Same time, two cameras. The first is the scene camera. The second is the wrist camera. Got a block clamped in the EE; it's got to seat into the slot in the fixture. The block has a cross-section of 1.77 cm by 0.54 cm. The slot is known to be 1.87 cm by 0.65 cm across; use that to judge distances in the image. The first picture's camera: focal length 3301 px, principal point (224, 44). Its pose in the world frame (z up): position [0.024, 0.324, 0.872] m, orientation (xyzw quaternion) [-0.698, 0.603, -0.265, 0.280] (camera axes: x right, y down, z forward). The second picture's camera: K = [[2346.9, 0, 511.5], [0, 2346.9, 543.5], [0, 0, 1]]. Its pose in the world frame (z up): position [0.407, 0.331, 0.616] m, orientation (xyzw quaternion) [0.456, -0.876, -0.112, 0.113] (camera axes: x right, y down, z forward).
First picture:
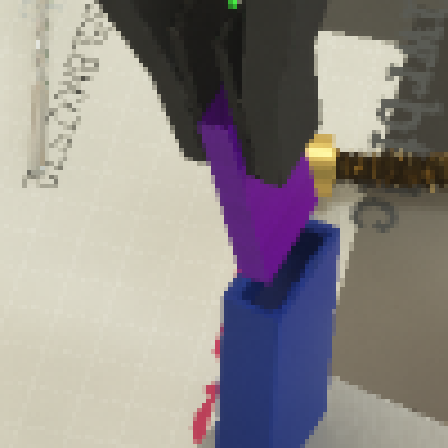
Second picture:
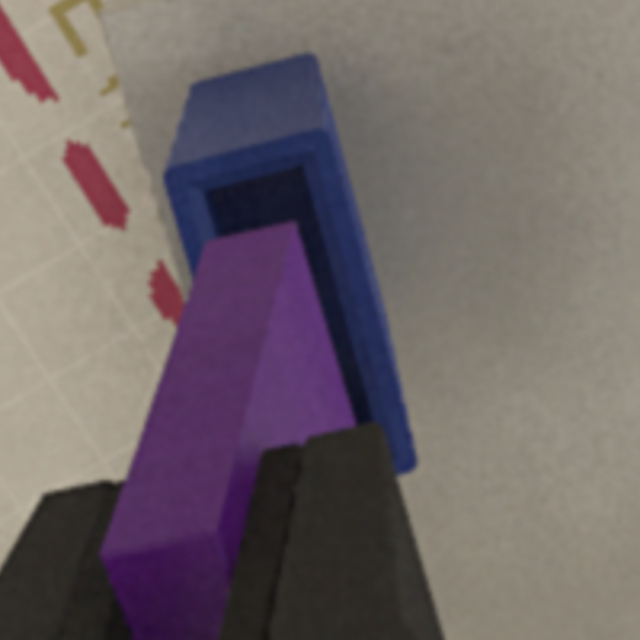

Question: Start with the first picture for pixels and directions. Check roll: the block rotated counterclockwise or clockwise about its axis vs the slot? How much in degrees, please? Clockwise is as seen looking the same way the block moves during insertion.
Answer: 0.0°

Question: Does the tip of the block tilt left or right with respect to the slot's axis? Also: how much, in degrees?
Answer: Right, 11.4°

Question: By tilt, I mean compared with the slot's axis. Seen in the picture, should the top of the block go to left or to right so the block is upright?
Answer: right

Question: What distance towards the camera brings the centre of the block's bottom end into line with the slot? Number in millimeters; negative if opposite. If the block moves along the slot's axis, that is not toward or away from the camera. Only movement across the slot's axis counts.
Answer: -0.8

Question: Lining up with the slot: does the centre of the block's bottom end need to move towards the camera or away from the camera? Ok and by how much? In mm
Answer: Away, 0.8 mm

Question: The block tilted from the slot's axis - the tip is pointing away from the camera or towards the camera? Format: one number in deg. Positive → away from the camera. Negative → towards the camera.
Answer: 5.0
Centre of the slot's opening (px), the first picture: (282, 263)
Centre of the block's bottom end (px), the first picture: (279, 239)
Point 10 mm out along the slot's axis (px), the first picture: (285, 221)
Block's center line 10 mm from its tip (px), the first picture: (269, 201)
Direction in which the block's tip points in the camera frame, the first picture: [0.17, 0.65, 0.74]
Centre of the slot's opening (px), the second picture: (293, 323)
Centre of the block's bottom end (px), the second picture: (292, 363)
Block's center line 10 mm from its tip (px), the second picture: (276, 435)
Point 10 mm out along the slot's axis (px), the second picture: (294, 359)
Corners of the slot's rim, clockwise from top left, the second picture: (202, 193), (303, 167), (380, 448), (283, 474)
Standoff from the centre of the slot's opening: 6.6 mm
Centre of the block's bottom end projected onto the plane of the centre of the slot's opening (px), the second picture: (291, 340)
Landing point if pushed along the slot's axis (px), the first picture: (277, 266)

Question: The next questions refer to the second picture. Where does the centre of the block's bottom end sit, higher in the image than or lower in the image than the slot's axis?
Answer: Lower

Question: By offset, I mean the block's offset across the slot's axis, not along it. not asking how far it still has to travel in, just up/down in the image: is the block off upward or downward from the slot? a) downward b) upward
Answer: a
